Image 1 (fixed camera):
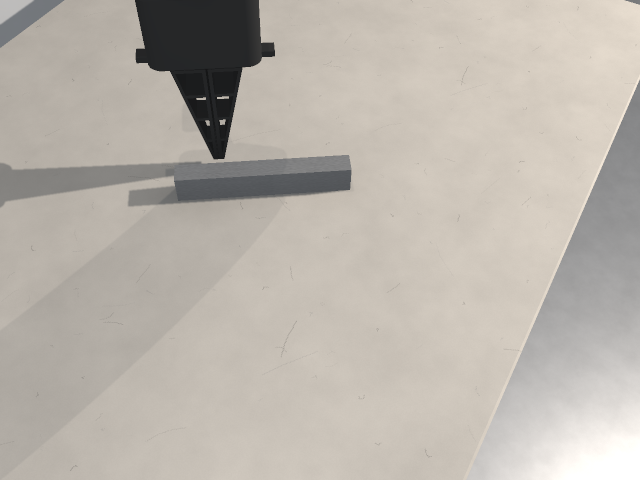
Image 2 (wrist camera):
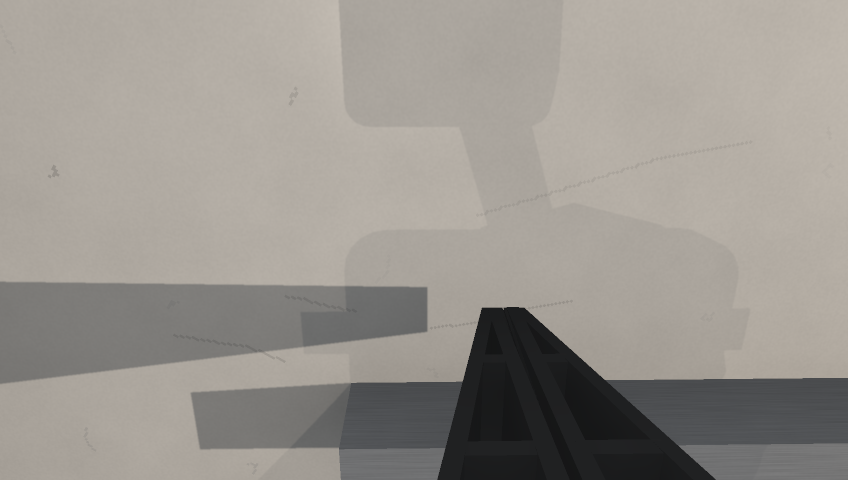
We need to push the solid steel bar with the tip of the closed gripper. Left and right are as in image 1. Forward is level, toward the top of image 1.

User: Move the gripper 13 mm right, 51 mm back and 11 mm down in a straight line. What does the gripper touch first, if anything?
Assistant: The solid steel bar
